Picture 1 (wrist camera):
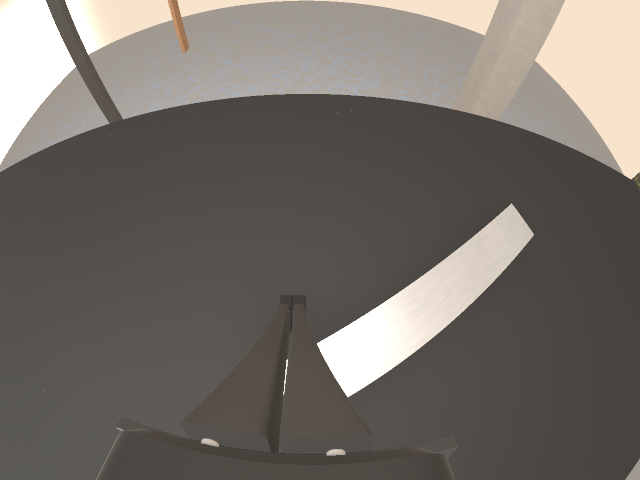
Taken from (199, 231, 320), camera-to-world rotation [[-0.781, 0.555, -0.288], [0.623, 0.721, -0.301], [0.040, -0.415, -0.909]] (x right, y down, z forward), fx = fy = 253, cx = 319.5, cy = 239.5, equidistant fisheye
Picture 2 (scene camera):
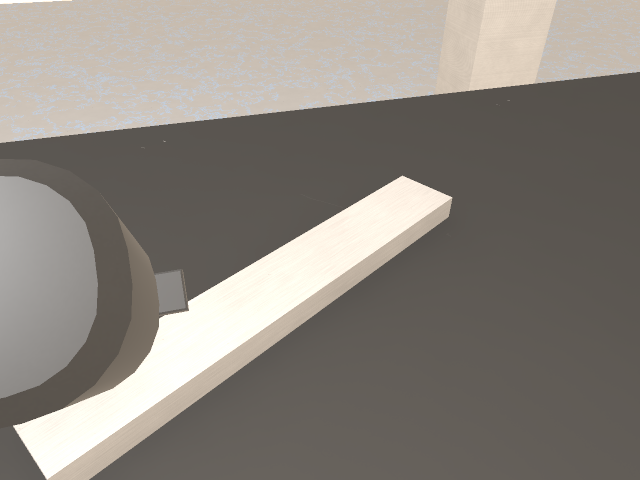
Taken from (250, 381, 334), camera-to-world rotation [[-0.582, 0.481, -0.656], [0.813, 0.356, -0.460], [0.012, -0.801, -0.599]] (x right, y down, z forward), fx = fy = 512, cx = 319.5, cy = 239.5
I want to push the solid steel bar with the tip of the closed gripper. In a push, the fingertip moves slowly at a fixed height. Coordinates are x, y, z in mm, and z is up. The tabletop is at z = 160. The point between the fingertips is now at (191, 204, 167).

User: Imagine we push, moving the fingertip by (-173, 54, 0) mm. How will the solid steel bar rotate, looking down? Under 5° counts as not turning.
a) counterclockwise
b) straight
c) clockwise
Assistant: b
